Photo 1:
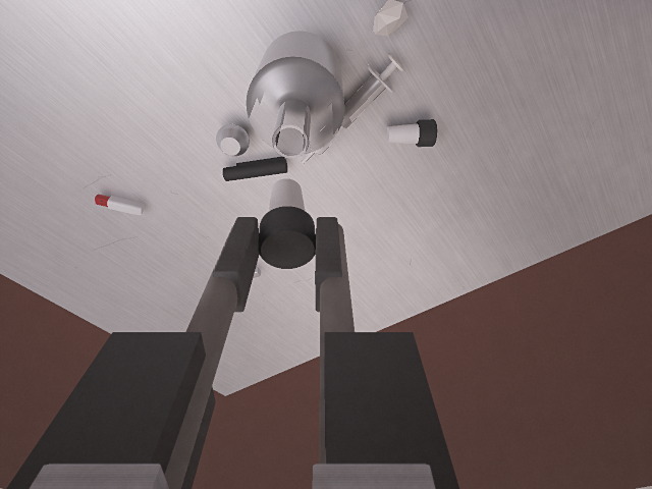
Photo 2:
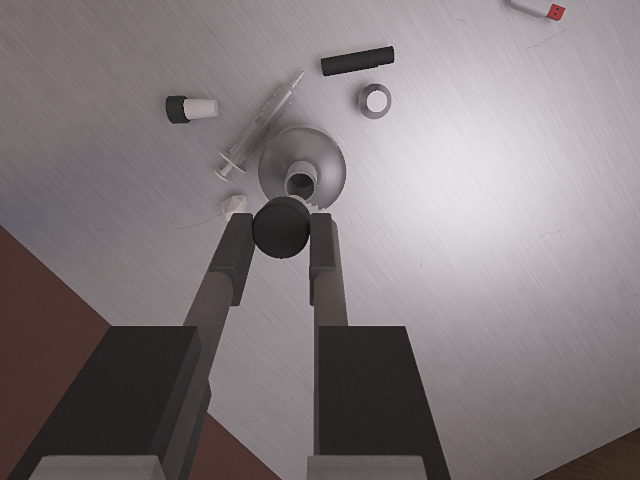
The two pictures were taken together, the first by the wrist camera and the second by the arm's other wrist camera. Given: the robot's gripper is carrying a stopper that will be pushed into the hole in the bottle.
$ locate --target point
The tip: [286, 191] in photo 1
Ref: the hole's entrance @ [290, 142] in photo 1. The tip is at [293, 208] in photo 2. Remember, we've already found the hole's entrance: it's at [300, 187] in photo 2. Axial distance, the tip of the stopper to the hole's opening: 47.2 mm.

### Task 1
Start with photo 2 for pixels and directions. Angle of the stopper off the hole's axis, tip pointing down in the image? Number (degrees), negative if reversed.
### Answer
+2
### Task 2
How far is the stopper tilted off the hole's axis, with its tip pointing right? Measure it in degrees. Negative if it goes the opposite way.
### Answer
+5
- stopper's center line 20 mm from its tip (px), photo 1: [287, 220]
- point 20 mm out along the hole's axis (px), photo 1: [287, 160]
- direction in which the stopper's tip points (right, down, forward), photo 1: [-0.08, -0.67, 0.74]
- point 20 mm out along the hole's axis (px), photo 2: [299, 195]
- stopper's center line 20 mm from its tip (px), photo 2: [286, 220]
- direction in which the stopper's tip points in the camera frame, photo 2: [0.08, -0.29, 0.95]
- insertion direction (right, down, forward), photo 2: [-0.01, -0.33, 0.94]
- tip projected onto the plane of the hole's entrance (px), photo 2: [297, 186]
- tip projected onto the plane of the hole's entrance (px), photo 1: [293, 142]
